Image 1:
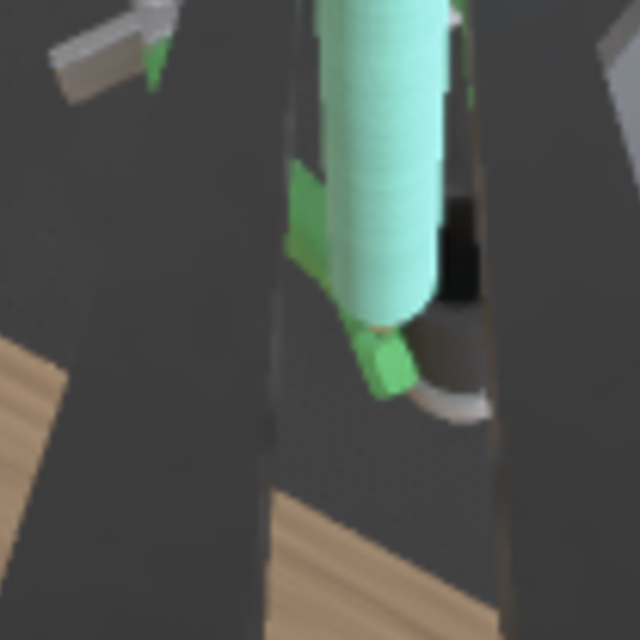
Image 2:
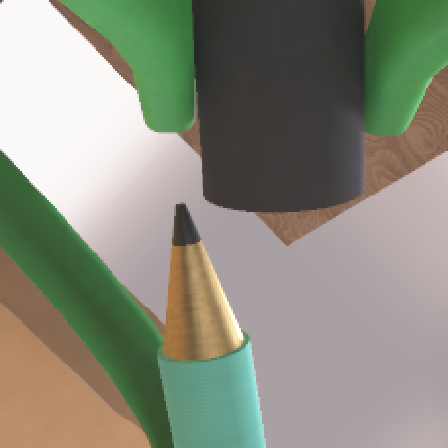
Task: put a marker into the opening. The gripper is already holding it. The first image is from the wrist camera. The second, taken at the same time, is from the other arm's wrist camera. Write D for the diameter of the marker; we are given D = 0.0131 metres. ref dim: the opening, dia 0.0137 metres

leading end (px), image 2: (180, 204)
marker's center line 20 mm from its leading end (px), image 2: (203, 347)
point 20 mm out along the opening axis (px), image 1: (451, 191)
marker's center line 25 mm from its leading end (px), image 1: (382, 249)
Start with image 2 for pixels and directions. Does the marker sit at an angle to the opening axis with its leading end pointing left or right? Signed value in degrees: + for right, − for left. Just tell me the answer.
-5
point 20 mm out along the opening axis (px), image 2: (289, 339)
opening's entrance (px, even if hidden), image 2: (284, 190)
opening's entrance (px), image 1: (455, 246)
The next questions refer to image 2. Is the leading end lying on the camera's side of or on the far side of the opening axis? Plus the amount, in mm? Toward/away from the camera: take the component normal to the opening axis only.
6 mm to the far side
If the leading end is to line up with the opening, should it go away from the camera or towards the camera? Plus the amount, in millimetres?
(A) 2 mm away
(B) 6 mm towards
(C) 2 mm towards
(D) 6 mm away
B
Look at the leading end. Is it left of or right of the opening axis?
left
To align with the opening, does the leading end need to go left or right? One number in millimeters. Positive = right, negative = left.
13
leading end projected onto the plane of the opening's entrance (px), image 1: (384, 339)
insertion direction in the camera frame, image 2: [-0.04, -0.90, -0.43]
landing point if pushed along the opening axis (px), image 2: (178, 183)
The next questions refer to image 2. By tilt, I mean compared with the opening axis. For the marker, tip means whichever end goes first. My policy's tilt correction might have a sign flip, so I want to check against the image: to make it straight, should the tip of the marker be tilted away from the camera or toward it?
The tip should be tilted toward the camera.
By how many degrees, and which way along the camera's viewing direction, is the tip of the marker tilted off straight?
3° away from the camera
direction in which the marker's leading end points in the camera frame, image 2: [-0.13, -0.91, -0.39]
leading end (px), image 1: (382, 332)
